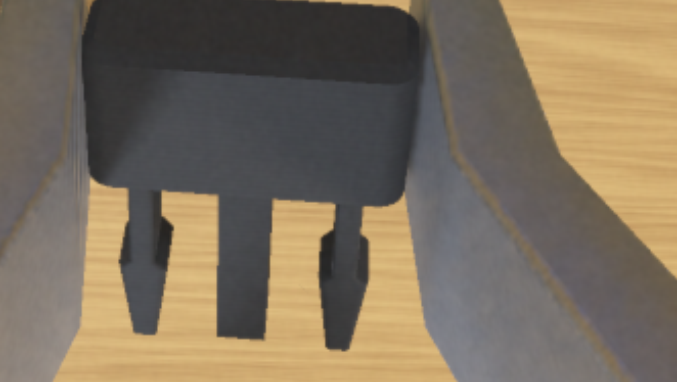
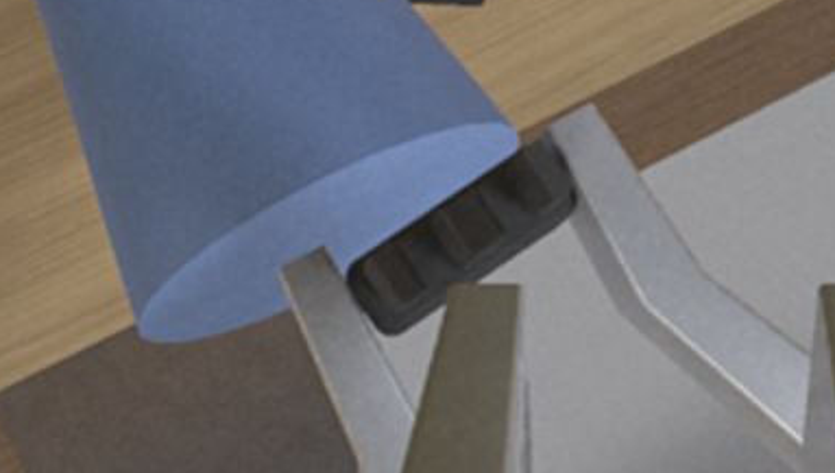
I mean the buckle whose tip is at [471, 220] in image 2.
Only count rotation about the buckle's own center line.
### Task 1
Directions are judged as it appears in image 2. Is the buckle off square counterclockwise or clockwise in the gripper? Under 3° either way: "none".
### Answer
Counterclockwise

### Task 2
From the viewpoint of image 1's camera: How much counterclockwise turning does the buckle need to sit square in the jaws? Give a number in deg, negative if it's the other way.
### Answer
6

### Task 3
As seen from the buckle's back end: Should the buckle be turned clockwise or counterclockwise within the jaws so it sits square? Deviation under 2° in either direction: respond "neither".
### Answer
Counterclockwise

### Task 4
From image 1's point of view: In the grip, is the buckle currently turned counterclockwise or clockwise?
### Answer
Clockwise
